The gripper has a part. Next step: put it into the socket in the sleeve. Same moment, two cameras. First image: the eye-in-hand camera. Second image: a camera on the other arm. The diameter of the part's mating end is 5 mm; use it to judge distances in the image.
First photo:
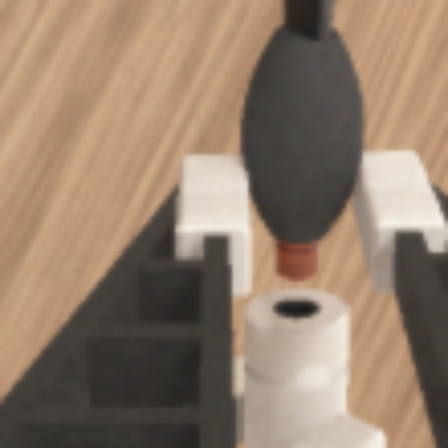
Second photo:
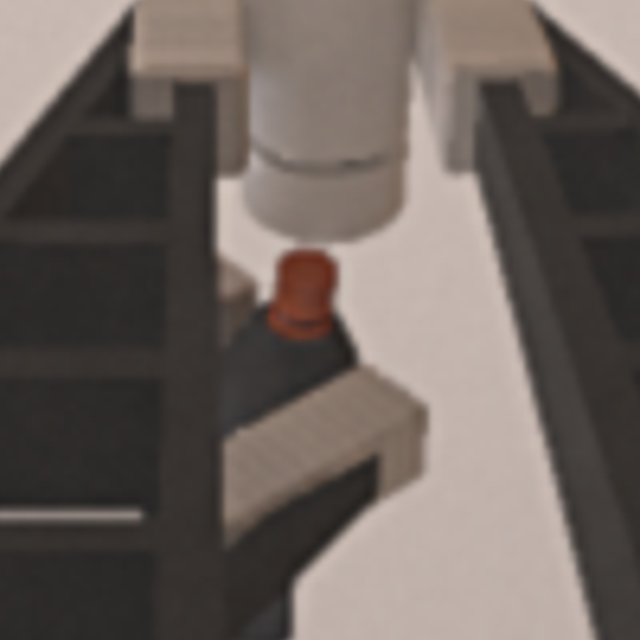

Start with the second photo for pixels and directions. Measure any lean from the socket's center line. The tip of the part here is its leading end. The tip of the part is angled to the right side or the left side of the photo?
It is angled to the right side.
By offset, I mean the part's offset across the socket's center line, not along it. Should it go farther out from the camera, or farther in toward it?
Farther out from the camera, 1 mm.
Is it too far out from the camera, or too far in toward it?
Too far in toward the camera, 1 mm.
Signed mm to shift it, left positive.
-1 mm
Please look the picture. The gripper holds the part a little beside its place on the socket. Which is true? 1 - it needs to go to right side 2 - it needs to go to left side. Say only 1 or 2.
1
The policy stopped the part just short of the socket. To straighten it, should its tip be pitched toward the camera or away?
Its tip should be pitched toward the camera.
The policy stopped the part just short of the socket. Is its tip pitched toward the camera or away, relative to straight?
Its tip is pitched away from the camera.
